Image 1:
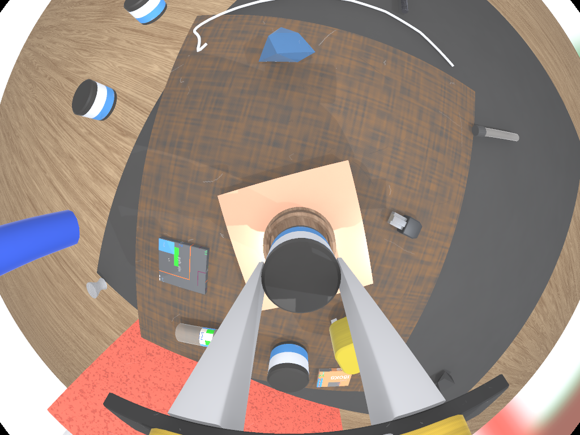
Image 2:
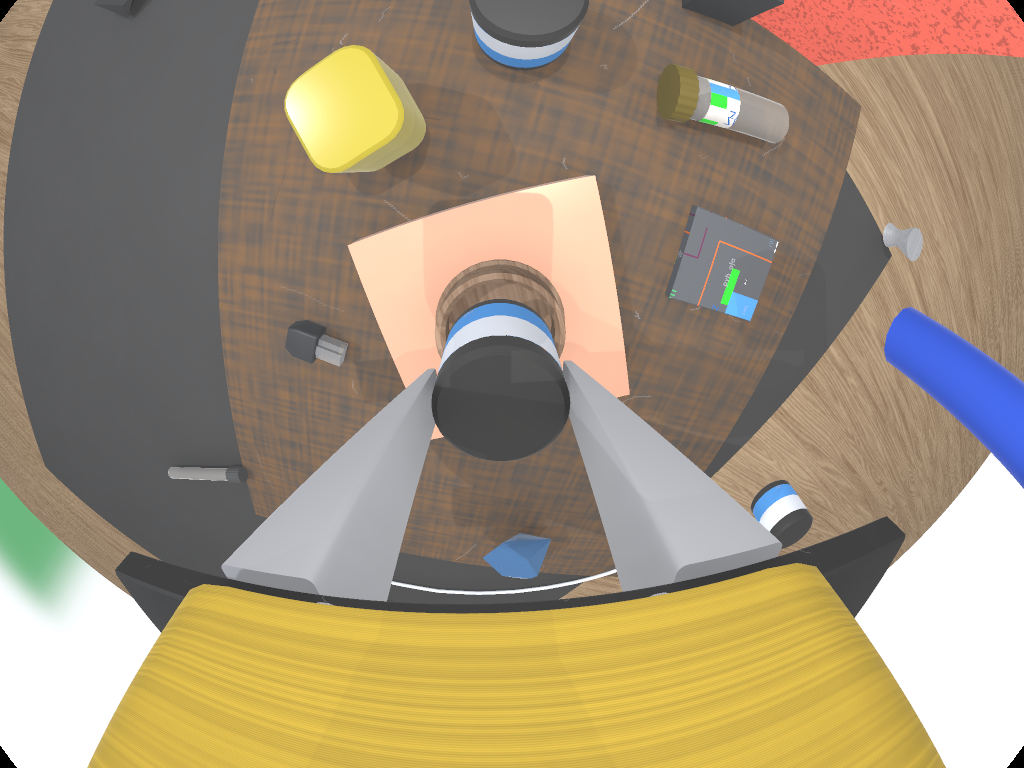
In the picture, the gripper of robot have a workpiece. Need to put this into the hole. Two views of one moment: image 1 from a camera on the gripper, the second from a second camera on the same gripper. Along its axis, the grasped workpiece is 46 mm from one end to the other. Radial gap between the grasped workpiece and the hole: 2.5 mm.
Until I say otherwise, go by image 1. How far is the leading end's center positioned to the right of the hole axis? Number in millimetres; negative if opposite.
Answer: 0

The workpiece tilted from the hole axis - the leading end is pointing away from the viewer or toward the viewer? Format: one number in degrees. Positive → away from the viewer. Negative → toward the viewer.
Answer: -0.1
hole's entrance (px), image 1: (299, 248)
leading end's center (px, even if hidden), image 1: (300, 253)
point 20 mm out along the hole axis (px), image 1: (300, 257)
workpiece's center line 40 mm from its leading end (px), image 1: (301, 276)
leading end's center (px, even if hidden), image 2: (499, 347)
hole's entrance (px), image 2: (500, 337)
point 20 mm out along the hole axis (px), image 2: (500, 358)
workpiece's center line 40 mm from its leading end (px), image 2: (500, 402)
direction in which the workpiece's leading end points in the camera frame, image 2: [-0.03, -0.50, 0.86]
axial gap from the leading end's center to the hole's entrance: 11 mm
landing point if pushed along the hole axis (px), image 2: (499, 336)
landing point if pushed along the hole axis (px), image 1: (299, 249)
